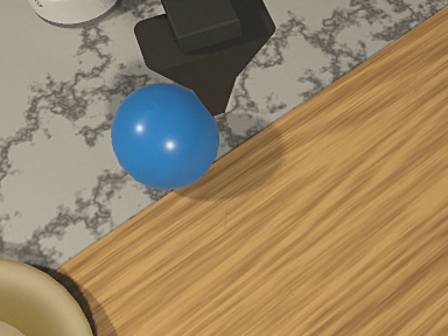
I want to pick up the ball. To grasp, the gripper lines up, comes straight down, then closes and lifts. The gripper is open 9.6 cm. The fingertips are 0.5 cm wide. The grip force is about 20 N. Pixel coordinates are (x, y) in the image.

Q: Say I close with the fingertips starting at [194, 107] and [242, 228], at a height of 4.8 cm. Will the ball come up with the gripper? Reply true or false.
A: false
